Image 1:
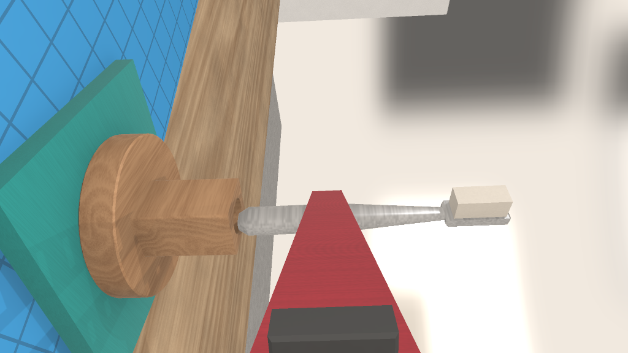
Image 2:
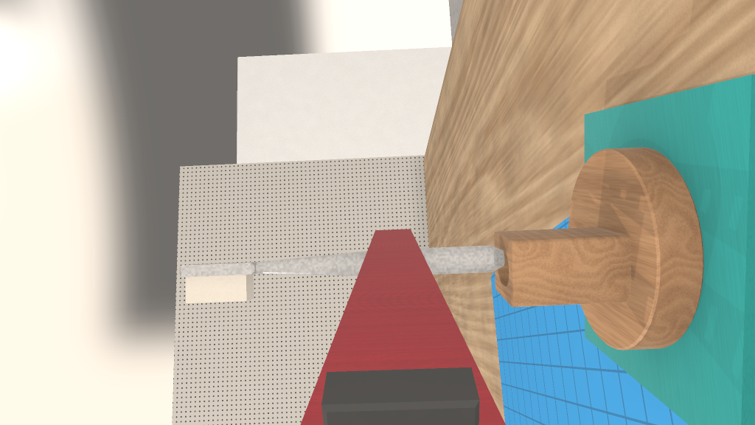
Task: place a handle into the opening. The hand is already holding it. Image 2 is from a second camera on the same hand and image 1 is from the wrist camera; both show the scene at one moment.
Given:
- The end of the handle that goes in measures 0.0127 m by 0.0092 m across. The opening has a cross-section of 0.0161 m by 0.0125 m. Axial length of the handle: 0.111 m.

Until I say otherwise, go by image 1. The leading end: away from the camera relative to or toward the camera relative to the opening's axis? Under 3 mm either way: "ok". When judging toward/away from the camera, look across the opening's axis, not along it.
ok
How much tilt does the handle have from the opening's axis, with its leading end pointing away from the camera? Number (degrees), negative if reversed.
-1.0
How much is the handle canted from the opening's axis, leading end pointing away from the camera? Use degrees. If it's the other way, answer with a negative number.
-1.0
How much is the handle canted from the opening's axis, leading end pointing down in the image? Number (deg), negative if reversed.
0.8
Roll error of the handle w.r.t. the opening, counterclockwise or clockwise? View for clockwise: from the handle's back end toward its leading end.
counterclockwise
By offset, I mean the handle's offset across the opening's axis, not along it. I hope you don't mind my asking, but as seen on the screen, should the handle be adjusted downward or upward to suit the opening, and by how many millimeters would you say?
Upward, 2.5 mm
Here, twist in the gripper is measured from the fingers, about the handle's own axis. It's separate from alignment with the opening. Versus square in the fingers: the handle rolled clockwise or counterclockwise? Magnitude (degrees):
counterclockwise, 24.5 deg
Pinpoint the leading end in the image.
(239, 221)
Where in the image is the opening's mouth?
(237, 215)
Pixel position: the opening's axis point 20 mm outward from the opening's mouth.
(285, 214)
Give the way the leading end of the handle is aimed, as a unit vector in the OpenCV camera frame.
[-1.00, 0.04, 0.03]
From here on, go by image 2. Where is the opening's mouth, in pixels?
(503, 267)
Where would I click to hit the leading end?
(502, 258)
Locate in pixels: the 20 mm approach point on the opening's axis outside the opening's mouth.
(445, 269)
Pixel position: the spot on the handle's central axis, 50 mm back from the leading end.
(357, 263)
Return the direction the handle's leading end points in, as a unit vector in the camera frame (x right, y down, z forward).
[1.00, -0.04, -0.03]
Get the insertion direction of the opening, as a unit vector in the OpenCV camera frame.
[1.00, -0.04, -0.01]
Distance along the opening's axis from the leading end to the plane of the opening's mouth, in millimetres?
0.2 mm
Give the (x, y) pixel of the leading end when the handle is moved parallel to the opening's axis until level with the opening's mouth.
(502, 258)
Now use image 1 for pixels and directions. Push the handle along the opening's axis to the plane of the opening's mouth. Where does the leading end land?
(238, 221)
